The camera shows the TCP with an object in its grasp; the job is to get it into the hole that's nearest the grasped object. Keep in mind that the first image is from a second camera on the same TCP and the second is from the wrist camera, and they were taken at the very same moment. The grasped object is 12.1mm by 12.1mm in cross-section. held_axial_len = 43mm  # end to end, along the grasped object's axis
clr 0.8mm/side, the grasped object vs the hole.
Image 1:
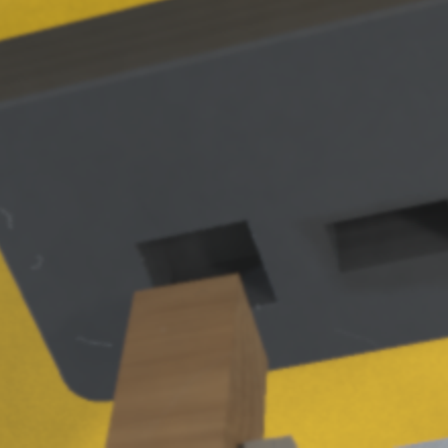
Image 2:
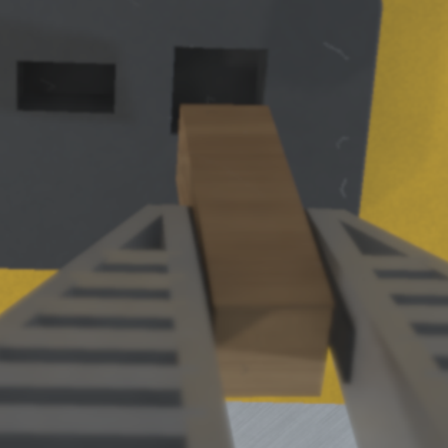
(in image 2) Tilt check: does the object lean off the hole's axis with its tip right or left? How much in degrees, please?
0°
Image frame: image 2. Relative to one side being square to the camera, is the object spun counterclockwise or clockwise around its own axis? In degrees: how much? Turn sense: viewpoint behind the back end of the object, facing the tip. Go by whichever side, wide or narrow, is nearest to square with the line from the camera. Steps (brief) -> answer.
Across its tip, its midline runs from (178, 141) to (263, 142)
Square to the camera, that would run from (179, 151) to (263, 132)
So it's rolled about 15° clockwise
Final answer: 15° clockwise
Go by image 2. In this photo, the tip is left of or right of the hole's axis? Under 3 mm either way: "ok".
ok
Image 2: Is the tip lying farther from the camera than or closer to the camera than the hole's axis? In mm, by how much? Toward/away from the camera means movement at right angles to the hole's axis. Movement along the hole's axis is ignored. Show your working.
Image 2: tip at (221, 142), hole at (218, 92)
Image 1: tip at (201, 325), hole at (207, 274)
Let g be the gap along the axis, d the offset away from image 2's camera, and s the offset to the right in image 2
s ≈ -1.1 mm
In image 2 it looks 6.9 mm out along the axis: 0.33 g + 0.94 d + 0.01 s = 6.9
In image 1 it looks 5.5 mm out along the axis: 0.7 g - 0.61 d + 0.37 s = 5.5
Solving: g = 11.4 mm, d = 3.4 mm
Final answer: 3.4 mm farther
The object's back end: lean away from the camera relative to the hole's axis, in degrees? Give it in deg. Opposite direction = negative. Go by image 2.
9
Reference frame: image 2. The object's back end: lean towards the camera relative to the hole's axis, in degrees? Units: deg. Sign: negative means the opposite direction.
-9
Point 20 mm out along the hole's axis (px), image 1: (210, 408)
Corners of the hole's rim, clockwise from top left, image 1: (136, 244), (246, 221), (278, 303), (170, 325)
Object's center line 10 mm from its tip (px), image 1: (194, 386)
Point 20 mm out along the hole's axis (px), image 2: (229, 140)
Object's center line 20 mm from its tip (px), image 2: (239, 224)
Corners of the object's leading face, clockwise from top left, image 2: (180, 103), (267, 104), (259, 178), (176, 178)
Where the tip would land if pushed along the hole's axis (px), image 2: (215, 114)
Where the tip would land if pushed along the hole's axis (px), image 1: (200, 252)
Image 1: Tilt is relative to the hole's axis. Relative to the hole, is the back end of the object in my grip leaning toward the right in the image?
No
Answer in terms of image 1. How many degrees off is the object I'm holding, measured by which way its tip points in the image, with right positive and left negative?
5°
